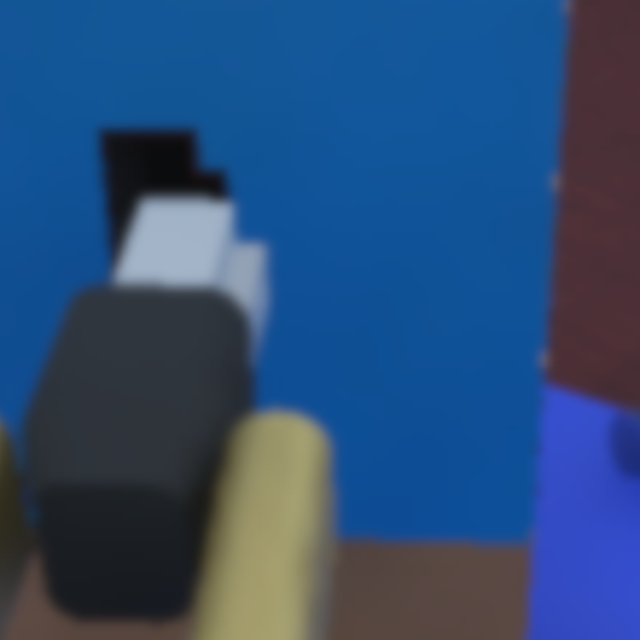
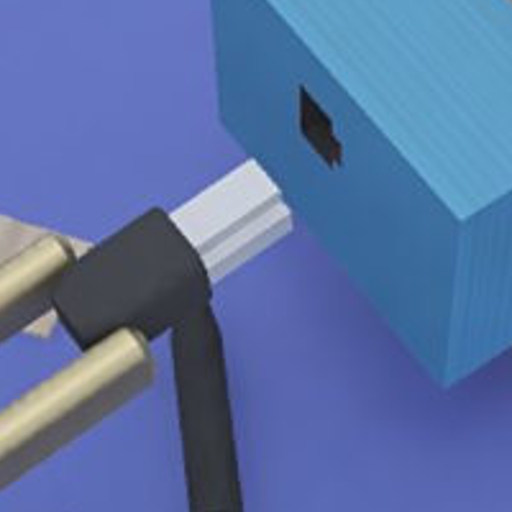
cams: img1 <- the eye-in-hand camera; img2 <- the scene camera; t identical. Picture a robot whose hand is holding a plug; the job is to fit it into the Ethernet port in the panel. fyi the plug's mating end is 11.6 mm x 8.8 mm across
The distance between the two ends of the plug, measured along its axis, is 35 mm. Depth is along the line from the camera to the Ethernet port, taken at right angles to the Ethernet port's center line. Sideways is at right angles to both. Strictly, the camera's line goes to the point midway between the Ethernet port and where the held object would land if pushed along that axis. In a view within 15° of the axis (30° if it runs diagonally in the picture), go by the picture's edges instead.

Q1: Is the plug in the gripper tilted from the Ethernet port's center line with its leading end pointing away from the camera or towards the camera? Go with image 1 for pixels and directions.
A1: Towards
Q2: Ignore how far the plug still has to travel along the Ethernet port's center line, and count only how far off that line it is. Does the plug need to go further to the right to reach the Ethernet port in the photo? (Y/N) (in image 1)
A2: N
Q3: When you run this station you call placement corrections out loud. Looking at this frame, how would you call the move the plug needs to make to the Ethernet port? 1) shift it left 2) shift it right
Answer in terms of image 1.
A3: 1
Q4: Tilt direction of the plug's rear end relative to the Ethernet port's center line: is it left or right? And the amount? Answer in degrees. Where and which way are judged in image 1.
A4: Right, 3°
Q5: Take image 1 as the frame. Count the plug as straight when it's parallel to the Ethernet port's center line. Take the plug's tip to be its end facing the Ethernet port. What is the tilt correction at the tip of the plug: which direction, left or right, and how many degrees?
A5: Right, 3°
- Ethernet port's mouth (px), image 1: (154, 205)
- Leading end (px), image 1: (194, 270)
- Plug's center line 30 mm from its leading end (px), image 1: (128, 506)
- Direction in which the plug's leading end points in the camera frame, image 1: [0.02, -0.61, 0.79]
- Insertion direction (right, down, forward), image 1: [0.04, -0.54, 0.84]
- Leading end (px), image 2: (270, 193)
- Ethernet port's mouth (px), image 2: (316, 126)
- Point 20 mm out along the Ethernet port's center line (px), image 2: (203, 195)
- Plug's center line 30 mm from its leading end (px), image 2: (99, 310)
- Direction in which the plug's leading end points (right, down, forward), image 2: [0.80, -0.56, 0.20]
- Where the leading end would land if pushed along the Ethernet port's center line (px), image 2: (336, 152)
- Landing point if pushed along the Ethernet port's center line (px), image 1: (216, 212)
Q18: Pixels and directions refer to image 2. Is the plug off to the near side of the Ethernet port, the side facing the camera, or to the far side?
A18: near
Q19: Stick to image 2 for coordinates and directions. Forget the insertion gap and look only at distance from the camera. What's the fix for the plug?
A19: Move it away from the camera.
